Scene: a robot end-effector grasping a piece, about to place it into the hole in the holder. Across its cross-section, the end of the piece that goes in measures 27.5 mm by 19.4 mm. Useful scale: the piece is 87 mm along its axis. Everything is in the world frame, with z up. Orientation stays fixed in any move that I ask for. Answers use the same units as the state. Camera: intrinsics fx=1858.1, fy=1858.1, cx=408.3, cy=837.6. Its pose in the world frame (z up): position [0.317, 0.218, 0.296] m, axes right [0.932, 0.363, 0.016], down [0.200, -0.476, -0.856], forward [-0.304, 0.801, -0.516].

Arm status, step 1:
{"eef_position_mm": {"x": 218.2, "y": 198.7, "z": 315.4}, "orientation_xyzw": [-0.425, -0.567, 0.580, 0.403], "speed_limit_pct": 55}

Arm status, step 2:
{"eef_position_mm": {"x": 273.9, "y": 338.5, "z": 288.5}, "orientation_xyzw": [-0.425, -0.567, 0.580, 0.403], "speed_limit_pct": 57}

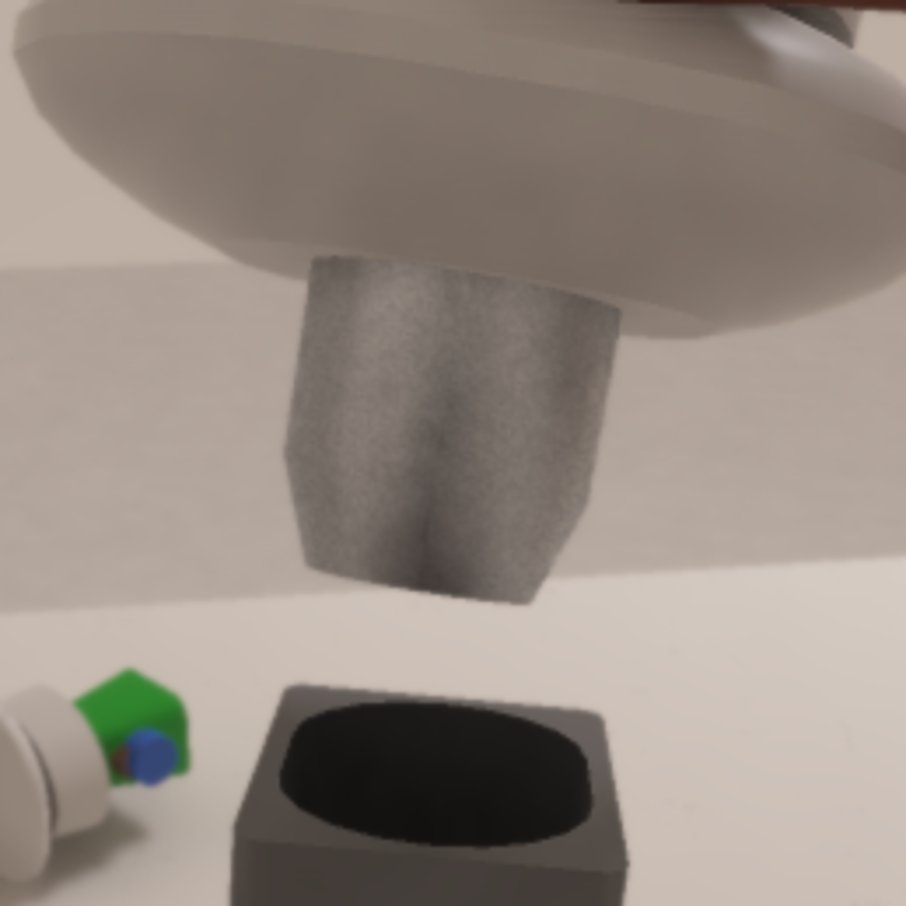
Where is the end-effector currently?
{"x": 273.9, "y": 338.5, "z": 288.5}

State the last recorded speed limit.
57%

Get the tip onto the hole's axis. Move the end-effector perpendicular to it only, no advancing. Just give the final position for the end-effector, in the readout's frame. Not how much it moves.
{"x": 278.0, "y": 333.7, "z": 289.4}

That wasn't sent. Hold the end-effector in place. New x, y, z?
{"x": 273.9, "y": 338.5, "z": 288.5}

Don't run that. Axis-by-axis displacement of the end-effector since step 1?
{"x": 55.7, "y": 139.8, "z": -26.9}
